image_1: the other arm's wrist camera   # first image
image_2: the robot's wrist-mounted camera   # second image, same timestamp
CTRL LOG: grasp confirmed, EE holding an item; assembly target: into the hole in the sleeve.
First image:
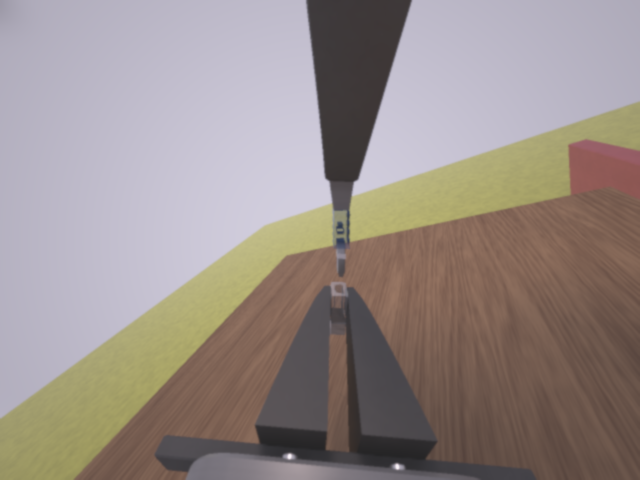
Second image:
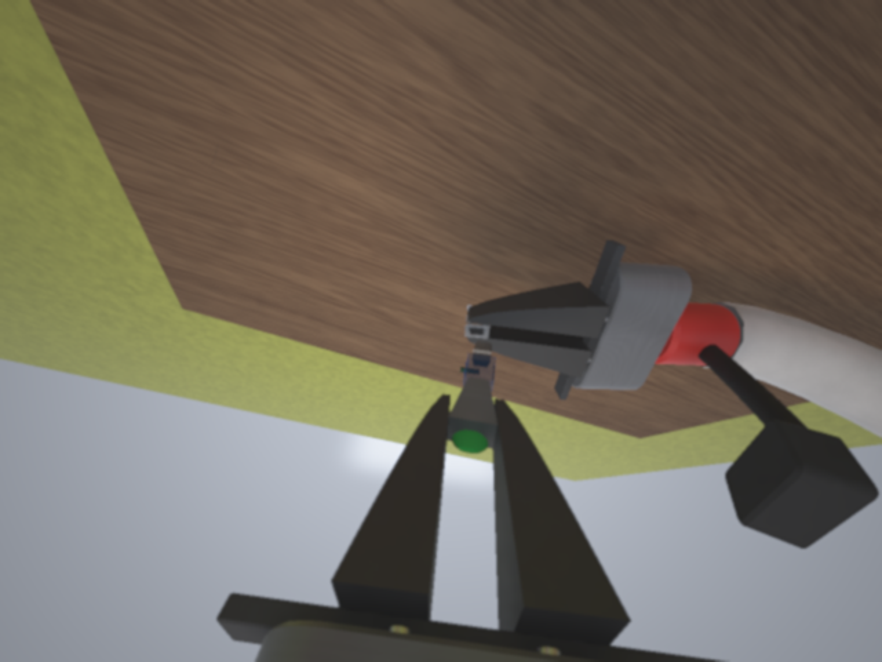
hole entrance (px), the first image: (339, 288)
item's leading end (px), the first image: (340, 275)
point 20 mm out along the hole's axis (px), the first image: (340, 260)
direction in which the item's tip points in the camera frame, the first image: [0.02, 0.96, 0.27]
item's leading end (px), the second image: (483, 341)
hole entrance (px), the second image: (477, 331)
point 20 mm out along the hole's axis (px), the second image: (476, 347)
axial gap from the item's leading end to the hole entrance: 12.2 mm
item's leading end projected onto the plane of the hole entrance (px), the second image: (483, 332)
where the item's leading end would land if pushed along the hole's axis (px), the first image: (339, 292)
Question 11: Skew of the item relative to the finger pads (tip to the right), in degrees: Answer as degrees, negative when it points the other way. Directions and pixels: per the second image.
6
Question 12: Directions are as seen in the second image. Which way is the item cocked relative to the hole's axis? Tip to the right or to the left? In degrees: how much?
right, 5°
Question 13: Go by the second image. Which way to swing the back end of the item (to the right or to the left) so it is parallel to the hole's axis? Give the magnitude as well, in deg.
right, 5°
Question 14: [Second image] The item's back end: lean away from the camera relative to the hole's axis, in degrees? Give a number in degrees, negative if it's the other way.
2
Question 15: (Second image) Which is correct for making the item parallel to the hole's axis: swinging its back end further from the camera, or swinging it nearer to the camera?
nearer
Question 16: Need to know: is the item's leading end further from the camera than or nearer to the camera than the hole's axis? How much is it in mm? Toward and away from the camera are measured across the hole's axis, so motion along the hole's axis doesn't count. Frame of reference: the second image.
further, 0.5 mm
